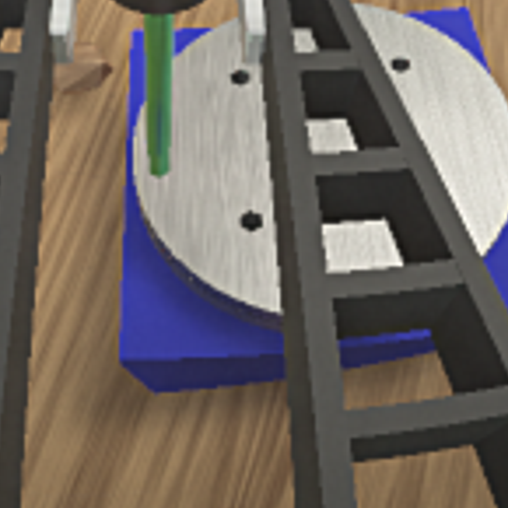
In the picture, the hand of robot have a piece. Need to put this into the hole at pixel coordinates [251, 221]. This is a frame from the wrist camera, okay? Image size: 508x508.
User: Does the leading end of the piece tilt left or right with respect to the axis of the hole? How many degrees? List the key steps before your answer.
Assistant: Leading end at (158, 168)
50 mm back along its center line: (158, 25)
If it were straight, that would be at (140, 16)
The difference has a component of 18.3 px right
At about 5.79 px/mm, that's 18.3 / 5.79 = 3.2 mm
Its rear end leans asin(3.2 / 50) = 4° that way, so its leading end points left
=> 4° left

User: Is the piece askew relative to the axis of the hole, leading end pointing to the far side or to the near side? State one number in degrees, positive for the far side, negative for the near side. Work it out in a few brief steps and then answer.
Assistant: If it were straight, the piece would be seen about 32° from end-on
It's seen about 30° from end-on
Its rear end leans 32 - 30 = 2° to the near side, so its leading end points to the far side
=> 2

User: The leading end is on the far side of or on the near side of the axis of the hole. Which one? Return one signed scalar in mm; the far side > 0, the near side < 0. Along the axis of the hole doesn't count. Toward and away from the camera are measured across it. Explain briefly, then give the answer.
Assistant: Leading end at (158, 168), hole at (251, 221)
Gap along the axis ≈ 17.0 mm
Pushed straight in, it lands at (163, 206)
Its miss has a component of 19.5 px to the far side
Scale that way ≈ 3.67 px/mm
Offset = 19.5 / 3.67 = 5.3 mm
=> 5.3

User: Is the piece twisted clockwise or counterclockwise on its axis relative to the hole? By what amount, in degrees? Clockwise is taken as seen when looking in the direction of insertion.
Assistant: Hard to tell from this view: somewhere between 16° clockwise and 27° counterclockwise. A closer look or another angle would help.

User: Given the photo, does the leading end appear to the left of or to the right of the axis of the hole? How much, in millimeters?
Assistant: 19.9 mm left

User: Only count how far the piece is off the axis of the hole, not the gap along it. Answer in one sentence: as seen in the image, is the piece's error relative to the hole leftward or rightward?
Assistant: Its error is leftward.
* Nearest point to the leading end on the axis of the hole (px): (252, 184)
